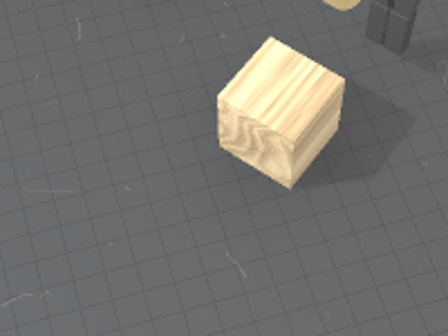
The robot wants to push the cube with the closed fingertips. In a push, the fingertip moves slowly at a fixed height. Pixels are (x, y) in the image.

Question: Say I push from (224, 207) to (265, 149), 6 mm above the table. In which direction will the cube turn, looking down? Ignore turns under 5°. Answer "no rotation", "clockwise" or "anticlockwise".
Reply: no rotation
